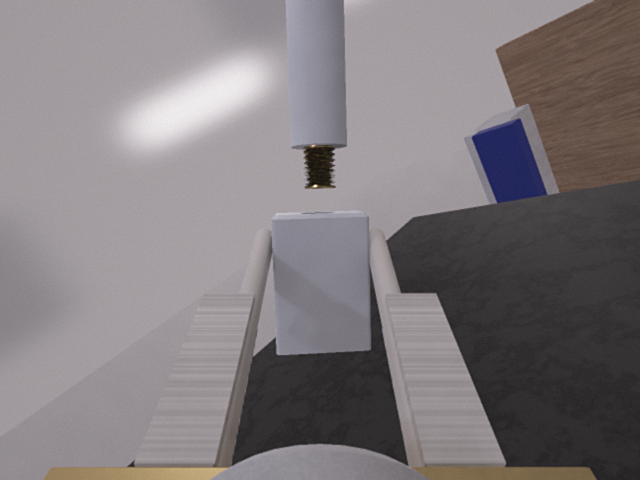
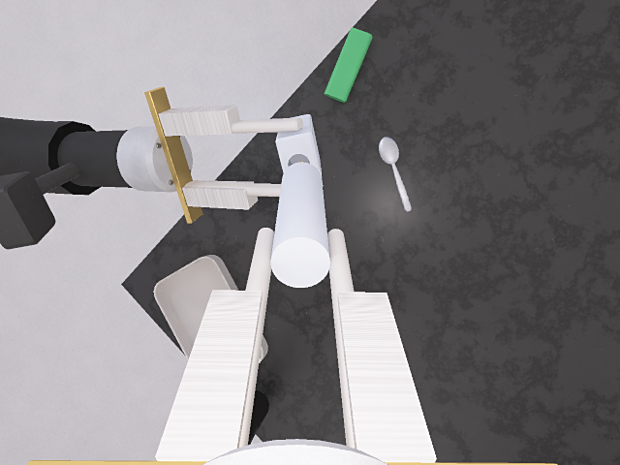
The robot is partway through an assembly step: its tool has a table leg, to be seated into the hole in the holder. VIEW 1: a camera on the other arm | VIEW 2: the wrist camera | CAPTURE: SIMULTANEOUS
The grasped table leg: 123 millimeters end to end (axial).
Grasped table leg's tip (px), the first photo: (320, 188)
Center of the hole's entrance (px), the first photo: (317, 212)
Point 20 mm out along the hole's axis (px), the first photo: (316, 170)
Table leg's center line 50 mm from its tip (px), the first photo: (317, 81)
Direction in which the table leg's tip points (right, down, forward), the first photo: [0.03, 0.99, 0.11]
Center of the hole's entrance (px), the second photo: (298, 164)
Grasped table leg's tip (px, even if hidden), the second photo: (302, 171)
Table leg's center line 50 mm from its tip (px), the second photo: (301, 198)
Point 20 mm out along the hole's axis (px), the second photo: (298, 173)
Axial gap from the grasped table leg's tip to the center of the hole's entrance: 12 mm
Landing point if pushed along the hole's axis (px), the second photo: (302, 166)
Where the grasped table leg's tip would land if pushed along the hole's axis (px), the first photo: (320, 212)
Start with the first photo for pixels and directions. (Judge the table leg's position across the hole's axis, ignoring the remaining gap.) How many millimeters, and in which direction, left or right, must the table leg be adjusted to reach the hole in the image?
2 mm, left
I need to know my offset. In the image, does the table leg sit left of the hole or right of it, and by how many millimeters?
Right of it, 2 mm
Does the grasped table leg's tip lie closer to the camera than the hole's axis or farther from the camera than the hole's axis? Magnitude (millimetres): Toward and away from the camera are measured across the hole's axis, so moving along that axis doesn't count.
Farther, 2 mm
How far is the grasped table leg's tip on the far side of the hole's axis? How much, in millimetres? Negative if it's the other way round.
2
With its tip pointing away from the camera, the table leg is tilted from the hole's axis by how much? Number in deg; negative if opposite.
0
